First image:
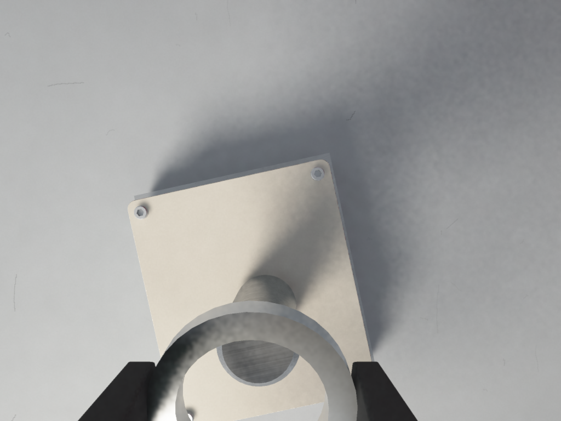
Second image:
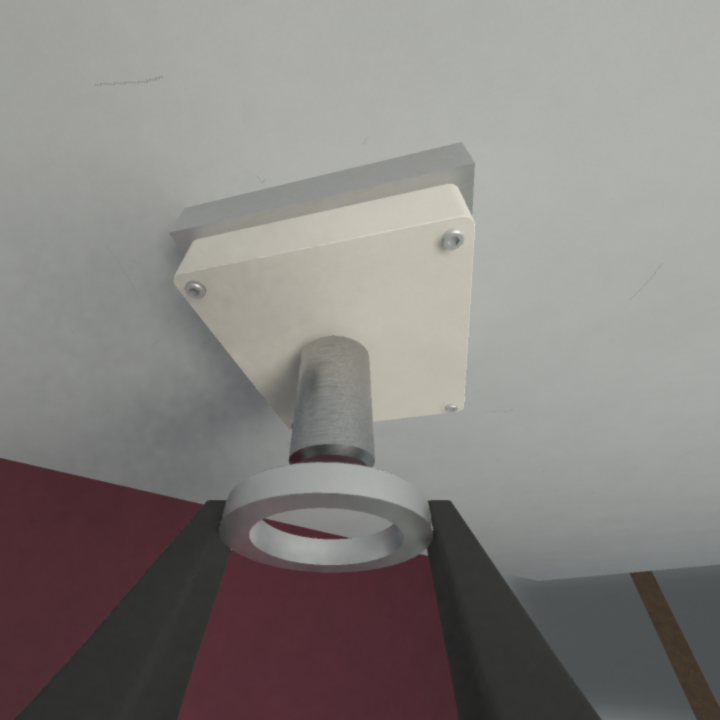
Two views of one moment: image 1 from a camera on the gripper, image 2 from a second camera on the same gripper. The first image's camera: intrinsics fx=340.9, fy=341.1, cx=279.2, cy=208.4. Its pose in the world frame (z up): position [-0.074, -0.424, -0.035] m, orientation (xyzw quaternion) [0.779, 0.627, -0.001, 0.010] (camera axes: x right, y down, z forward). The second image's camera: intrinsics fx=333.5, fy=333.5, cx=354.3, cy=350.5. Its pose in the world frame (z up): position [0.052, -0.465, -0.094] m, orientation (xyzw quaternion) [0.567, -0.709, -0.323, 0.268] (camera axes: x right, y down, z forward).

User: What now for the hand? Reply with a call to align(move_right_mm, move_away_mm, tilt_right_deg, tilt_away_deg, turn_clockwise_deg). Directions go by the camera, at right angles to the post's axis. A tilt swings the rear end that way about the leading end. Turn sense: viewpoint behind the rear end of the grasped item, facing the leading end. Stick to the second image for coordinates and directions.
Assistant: align(0.4, 5.7, 1, 8, 0)
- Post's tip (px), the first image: [257, 347]
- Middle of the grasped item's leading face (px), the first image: [254, 392]
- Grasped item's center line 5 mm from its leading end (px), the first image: [252, 407]
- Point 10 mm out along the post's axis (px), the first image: [254, 364]
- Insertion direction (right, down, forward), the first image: [0.01, -0.02, 1.00]
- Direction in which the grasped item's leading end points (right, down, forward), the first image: [0.00, -0.15, 0.99]
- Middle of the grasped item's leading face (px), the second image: [328, 513]
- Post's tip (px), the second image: [331, 469]
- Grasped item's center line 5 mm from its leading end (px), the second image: [327, 535]
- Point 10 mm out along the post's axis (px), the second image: [330, 508]
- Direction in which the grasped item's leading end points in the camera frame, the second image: [0.00, -0.67, 0.74]
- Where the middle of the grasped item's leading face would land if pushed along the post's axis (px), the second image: [330, 461]
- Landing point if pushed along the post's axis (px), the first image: [258, 367]
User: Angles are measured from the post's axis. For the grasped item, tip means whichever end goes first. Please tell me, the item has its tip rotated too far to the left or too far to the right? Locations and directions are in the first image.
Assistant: Too far to the left.
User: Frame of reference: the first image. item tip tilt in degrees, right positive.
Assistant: -2
